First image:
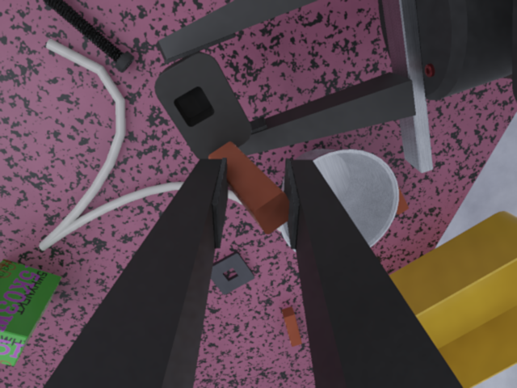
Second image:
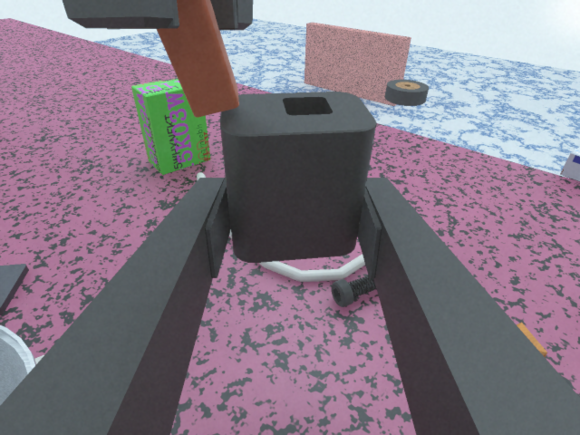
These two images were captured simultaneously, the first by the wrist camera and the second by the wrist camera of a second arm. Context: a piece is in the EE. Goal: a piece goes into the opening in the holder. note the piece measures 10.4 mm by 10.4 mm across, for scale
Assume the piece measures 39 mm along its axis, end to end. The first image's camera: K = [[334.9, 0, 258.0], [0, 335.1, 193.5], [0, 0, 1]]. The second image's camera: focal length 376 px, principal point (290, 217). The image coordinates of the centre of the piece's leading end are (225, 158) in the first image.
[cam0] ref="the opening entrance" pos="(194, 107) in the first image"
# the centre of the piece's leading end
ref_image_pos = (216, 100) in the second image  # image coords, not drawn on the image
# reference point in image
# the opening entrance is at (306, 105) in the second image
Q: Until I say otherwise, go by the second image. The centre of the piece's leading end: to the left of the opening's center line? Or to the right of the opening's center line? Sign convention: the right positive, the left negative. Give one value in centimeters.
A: -2.11

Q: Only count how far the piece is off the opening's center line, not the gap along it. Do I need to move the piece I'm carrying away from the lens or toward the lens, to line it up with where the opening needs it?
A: I need to move it away from the lens.

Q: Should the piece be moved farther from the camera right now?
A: Yes
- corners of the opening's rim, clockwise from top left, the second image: (281, 97), (324, 96), (334, 113), (287, 115)
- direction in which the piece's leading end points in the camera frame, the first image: [-0.43, -0.47, 0.77]
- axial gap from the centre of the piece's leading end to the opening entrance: 0.20 cm
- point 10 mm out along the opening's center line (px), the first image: (195, 112)

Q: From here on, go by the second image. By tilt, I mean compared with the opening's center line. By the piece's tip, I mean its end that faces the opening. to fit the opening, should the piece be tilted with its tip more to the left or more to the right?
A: left

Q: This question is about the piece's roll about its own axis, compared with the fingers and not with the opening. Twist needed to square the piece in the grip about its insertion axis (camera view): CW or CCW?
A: CW

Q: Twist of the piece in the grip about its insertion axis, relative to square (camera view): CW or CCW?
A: CCW
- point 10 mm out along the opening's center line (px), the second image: (308, 61)
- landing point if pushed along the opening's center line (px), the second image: (217, 108)
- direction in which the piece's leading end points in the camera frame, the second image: [0.18, 0.64, 0.74]
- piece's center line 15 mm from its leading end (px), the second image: (191, 34)
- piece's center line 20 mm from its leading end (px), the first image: (247, 183)
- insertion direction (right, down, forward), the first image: [-0.20, -0.40, 0.90]
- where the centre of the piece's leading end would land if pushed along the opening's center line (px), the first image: (225, 157)

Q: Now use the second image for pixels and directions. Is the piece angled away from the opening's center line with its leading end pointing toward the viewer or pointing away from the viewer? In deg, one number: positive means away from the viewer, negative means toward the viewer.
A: 10

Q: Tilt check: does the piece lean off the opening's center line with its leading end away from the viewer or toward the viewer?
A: away

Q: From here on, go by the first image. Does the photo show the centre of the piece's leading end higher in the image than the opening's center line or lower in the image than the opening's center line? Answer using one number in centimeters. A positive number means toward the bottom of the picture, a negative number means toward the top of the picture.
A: 1.87
